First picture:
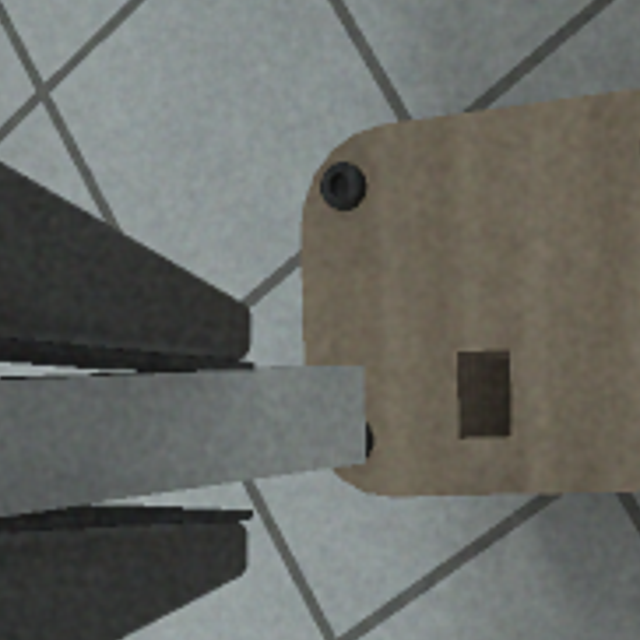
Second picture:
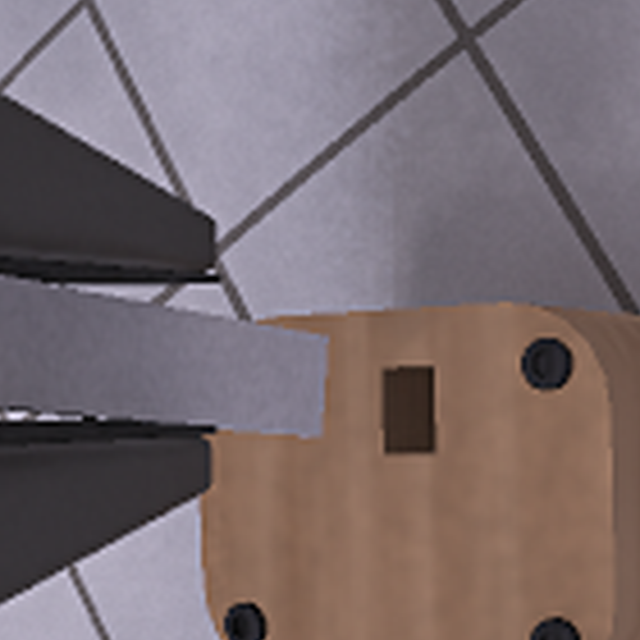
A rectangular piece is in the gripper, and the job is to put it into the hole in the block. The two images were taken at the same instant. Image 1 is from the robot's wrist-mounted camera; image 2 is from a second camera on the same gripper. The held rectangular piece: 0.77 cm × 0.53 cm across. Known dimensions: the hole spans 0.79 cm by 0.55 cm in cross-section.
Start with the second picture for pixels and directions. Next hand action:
Tilt the rectangular piece's rear end 5° down in the image, pivoting on its tip. Twist it 3° counterclockwise, as seen from its rear end. Shift the rectangular piece 2 mm down in the image and 2 mm farther from the camera. Then slide it straight in.
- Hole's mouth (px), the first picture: (484, 394)
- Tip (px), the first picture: (336, 413)
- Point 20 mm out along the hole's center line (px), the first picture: (359, 383)
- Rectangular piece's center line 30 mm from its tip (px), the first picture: (50, 439)
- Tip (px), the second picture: (297, 385)
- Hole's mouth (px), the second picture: (408, 410)
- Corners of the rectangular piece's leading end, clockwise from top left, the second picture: (273, 335), (328, 336), (321, 436), (266, 433)
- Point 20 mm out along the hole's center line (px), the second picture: (277, 415)
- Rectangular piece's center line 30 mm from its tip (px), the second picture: (22, 347)
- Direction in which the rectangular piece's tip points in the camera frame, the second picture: [0.40, 0.07, 0.91]
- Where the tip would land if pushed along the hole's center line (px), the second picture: (428, 384)
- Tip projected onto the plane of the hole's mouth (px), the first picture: (464, 420)

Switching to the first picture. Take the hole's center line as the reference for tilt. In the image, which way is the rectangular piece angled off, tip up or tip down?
Tip up

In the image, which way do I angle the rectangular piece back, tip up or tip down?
Tip down
